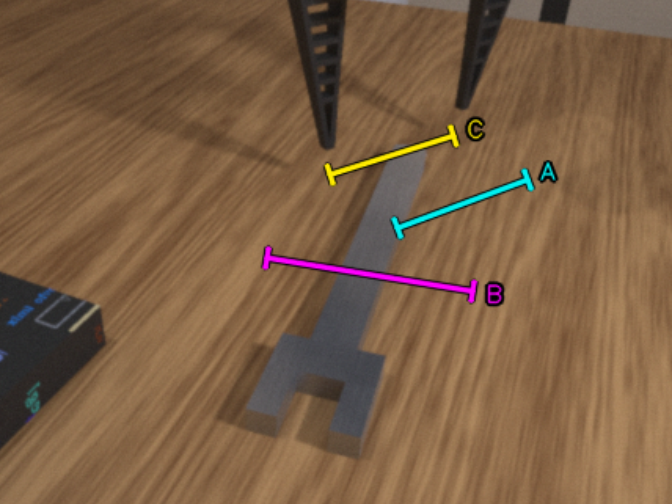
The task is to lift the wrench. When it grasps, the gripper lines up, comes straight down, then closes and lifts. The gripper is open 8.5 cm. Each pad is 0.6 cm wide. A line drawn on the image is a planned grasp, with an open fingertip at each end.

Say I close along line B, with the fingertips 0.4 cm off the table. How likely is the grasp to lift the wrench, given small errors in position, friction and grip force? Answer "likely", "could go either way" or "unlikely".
likely
